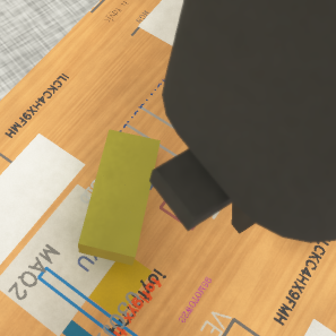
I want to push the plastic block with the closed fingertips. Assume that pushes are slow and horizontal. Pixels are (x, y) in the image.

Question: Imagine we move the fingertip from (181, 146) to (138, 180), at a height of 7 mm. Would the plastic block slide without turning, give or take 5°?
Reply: No.
